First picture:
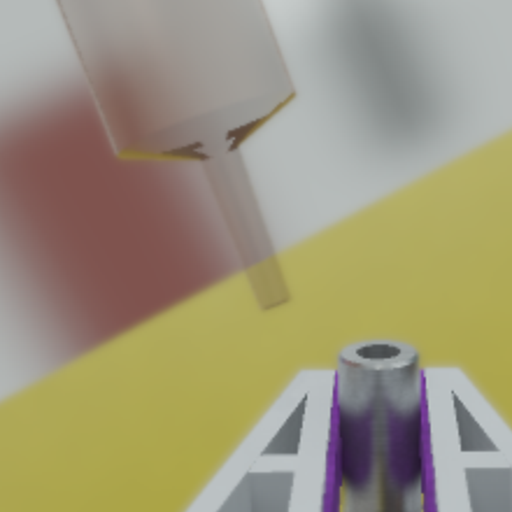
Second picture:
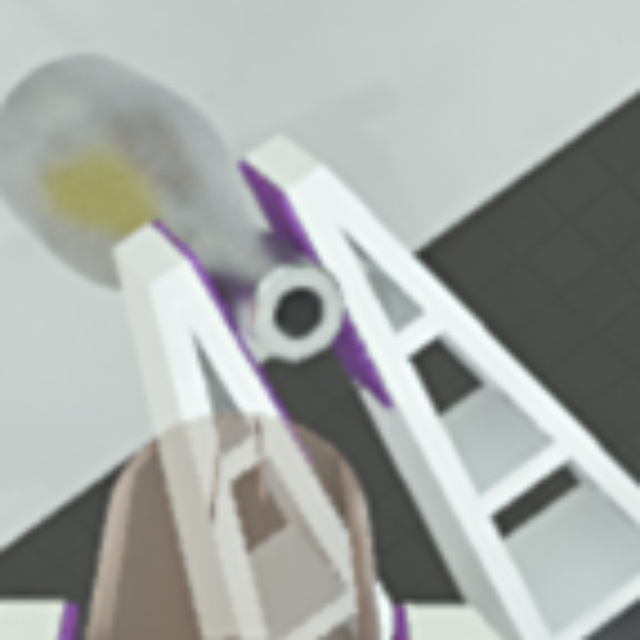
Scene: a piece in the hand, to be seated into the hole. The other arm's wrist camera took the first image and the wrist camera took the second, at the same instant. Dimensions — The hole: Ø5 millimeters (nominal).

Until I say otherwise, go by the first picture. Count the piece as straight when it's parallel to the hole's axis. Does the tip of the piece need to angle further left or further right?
Further left
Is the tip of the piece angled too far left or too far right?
Too far right
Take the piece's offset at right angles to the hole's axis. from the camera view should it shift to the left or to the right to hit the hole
to the right
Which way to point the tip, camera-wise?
Away from the camera.
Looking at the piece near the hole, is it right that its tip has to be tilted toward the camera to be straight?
No
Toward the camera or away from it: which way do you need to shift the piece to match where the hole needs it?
Away
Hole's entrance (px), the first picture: [378, 351]
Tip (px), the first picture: [276, 305]
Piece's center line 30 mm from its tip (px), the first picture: [173, 33]
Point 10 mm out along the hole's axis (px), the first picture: [376, 263]
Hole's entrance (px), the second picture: [299, 312]
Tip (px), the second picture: [240, 427]
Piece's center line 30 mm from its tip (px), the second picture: [236, 594]
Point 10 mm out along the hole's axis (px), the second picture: [344, 346]
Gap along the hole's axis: 6 mm
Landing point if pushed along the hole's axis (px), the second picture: [215, 403]
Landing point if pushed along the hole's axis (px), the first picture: [279, 361]
